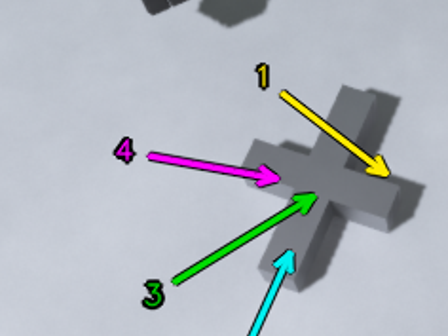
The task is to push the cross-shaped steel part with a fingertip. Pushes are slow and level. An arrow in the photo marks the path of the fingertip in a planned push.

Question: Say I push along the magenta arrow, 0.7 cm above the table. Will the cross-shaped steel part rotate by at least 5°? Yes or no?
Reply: No
